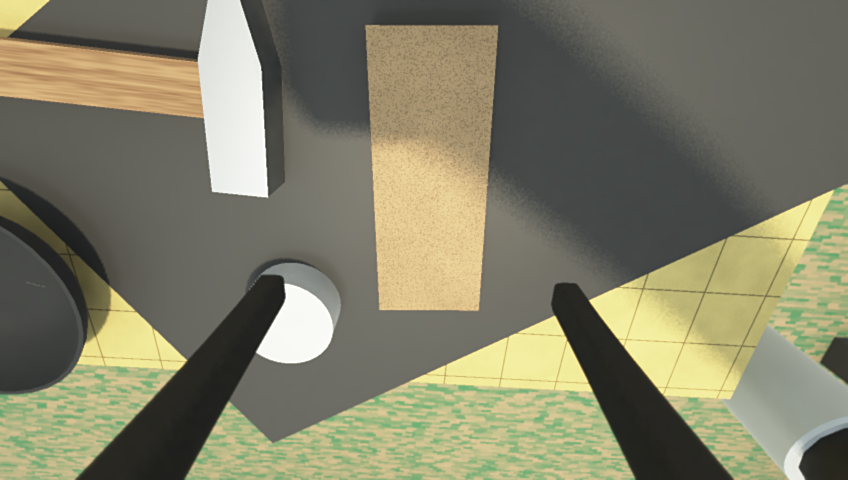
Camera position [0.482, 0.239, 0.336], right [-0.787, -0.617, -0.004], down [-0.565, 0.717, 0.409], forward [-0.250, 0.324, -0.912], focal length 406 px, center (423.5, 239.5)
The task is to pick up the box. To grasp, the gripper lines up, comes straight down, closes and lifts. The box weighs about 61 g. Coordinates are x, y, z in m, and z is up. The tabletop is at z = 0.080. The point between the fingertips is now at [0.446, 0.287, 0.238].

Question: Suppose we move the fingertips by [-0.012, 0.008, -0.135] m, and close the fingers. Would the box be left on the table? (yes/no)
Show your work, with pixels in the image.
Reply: Open fingertips: [366, 190] and [492, 194]
Their height above the table: 0.023 m
Way in: clear.
Between the pads: nothing. They close 0.003 m short of it.
Answer: yes

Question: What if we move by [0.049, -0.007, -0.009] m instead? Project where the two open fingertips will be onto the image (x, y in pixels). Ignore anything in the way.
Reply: [147, 152] and [430, 160]

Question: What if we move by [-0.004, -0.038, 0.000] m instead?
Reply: [374, 192] and [671, 201]

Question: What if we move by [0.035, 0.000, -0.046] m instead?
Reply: [240, 169] and [447, 175]

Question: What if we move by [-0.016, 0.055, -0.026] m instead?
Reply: [269, 369] and [460, 374]
